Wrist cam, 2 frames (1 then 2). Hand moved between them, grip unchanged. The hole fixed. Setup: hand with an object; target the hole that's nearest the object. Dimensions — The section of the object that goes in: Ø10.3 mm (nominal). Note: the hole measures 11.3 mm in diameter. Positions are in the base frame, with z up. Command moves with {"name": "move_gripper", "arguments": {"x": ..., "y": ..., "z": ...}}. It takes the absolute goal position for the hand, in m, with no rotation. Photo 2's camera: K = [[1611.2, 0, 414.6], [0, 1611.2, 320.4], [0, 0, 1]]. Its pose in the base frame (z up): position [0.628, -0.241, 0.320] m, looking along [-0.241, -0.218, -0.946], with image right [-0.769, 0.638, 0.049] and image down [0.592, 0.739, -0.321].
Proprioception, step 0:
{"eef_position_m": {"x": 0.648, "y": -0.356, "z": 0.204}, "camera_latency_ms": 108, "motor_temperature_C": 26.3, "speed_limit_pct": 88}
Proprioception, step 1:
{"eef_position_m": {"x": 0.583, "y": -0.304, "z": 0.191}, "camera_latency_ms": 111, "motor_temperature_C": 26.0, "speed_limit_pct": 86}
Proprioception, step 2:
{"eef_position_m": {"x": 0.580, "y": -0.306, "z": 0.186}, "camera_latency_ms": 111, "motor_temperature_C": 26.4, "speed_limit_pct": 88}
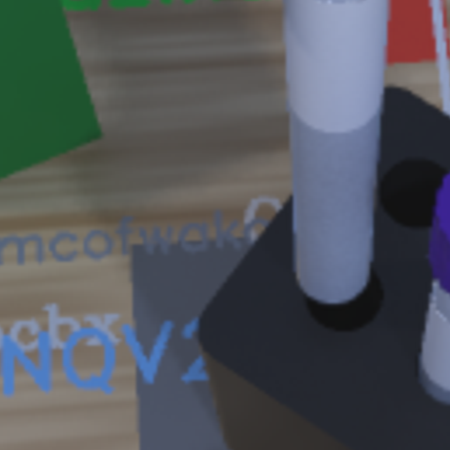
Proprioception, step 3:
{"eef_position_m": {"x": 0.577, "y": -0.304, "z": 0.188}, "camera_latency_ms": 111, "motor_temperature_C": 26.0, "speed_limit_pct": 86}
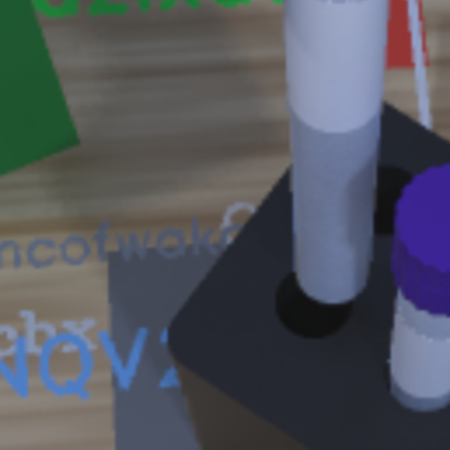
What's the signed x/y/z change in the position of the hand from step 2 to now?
{"x": -0.003, "y": 0.002, "z": 0.002}
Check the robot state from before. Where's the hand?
{"x": 0.577, "y": -0.304, "z": 0.188}
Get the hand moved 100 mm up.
{"name": "move_gripper", "arguments": {"x": 0.577, "y": -0.304, "z": 0.288}}
